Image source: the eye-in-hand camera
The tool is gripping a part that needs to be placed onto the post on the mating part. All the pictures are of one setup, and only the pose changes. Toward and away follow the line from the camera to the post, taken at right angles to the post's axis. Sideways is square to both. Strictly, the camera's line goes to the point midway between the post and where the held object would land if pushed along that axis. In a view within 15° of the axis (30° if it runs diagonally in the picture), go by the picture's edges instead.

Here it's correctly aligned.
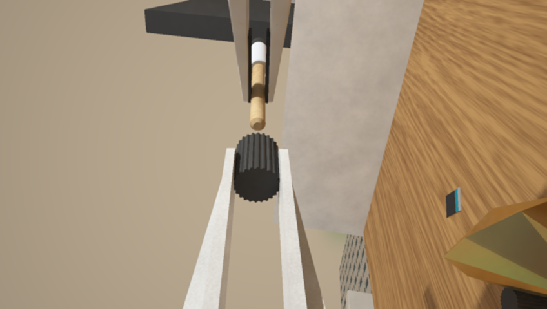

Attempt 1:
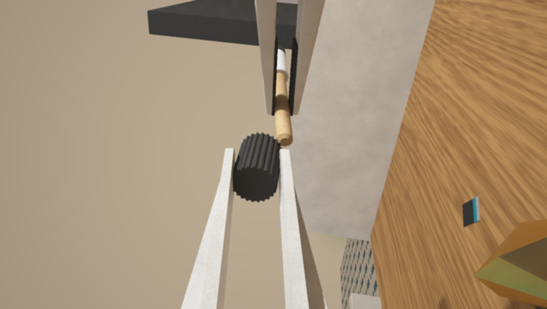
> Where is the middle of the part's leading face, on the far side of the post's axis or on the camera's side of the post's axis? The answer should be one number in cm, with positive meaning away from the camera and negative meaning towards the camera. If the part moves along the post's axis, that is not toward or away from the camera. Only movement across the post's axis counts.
-0.1
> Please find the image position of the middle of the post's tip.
(284, 142)
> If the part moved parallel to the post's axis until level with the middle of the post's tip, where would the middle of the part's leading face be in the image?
(261, 141)
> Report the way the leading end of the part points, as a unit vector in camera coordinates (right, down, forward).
[0.11, -0.59, 0.80]
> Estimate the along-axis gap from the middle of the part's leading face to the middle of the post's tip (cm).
0.6 cm

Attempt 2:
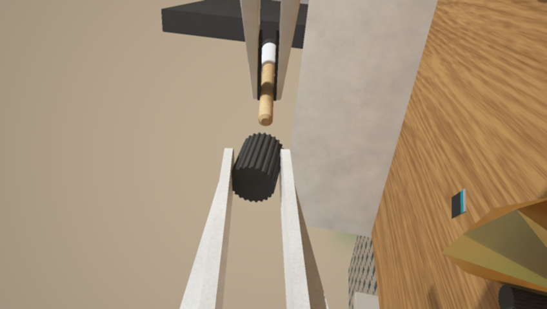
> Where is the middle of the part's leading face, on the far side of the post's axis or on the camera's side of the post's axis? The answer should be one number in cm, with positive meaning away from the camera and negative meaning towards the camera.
-0.4
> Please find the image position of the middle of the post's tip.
(265, 121)
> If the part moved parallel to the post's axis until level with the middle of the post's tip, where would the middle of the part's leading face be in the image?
(265, 114)
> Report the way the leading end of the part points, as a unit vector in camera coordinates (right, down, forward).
[0.18, -0.59, 0.78]
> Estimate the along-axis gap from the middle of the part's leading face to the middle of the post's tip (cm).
3.1 cm

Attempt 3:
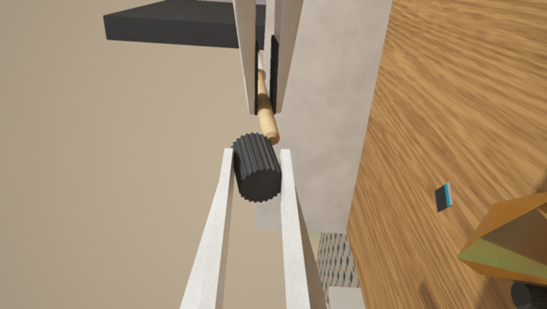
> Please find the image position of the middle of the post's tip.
(272, 140)
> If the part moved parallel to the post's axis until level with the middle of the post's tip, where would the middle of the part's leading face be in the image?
(250, 144)
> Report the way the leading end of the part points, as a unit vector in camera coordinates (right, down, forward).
[-0.22, -0.63, 0.74]
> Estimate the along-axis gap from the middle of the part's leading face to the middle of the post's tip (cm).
0.4 cm

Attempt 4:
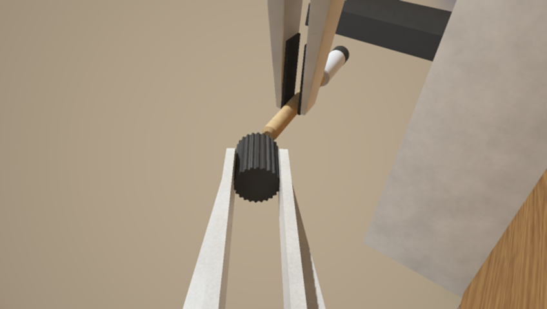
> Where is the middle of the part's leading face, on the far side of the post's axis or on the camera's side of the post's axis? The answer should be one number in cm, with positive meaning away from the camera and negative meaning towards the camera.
0.1
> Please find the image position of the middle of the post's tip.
(268, 135)
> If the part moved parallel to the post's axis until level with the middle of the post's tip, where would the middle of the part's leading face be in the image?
(268, 137)
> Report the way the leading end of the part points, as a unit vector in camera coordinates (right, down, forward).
[-0.02, -0.61, 0.79]
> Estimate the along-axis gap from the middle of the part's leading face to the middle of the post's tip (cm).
1.1 cm

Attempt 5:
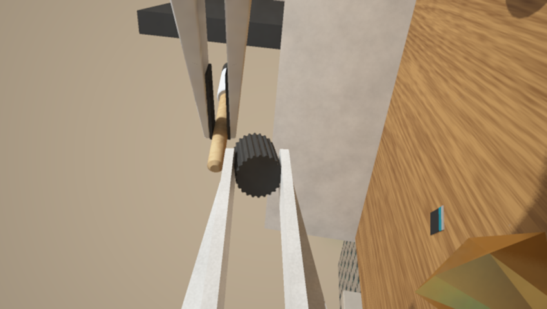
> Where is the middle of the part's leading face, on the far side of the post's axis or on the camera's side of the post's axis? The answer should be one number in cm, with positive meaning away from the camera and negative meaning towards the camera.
-1.4
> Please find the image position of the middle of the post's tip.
(215, 168)
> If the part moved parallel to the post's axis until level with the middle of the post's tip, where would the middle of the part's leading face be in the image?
(254, 148)
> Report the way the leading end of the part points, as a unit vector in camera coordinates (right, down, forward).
[-0.13, -0.41, 0.90]
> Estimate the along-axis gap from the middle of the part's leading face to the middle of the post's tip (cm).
0.3 cm

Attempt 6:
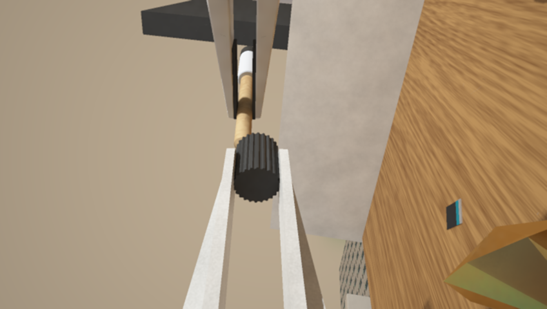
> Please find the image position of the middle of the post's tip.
(242, 146)
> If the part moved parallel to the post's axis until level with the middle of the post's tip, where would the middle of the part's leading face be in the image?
(257, 146)
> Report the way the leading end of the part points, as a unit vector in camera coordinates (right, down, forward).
[-0.02, -0.61, 0.79]
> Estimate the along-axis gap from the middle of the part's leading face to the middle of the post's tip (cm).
0.3 cm

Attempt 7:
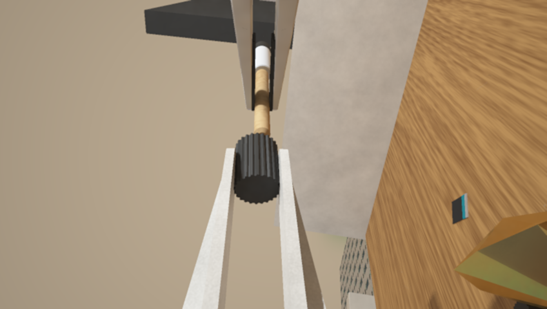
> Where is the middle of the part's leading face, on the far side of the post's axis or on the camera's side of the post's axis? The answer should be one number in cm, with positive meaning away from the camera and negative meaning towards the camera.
0.0
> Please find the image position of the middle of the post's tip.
(262, 136)
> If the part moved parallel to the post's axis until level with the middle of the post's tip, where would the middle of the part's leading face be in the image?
(256, 136)
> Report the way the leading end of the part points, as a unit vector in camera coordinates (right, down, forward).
[-0.04, -0.71, 0.70]
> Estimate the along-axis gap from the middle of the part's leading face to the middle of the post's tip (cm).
1.0 cm
